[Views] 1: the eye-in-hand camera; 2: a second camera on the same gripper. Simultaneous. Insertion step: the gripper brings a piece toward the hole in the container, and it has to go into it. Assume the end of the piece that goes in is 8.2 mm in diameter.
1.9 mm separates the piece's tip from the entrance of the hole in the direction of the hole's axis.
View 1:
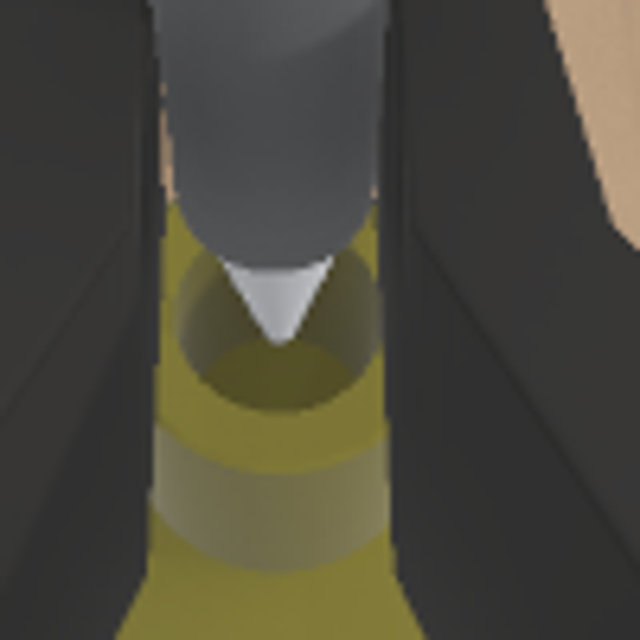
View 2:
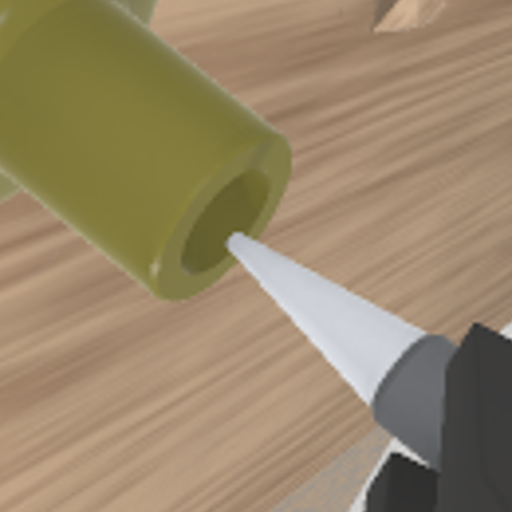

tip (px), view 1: (279, 328)
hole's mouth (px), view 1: (278, 314)
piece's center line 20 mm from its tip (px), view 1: (275, 180)
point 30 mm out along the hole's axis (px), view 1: (280, 72)
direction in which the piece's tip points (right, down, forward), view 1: [0.01, 0.41, 0.91]
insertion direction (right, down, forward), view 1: [0.00, 0.42, 0.91]
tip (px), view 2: (232, 239)
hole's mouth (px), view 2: (226, 222)
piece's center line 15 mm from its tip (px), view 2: (363, 342)
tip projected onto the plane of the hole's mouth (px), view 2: (216, 226)
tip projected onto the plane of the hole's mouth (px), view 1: (279, 340)

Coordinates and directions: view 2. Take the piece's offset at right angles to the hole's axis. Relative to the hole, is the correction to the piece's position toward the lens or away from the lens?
Away from the lens

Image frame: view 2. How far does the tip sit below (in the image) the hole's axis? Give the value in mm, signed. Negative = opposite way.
1

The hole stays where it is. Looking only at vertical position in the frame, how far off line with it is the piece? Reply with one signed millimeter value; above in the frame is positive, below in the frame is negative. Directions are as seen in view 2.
-1 mm
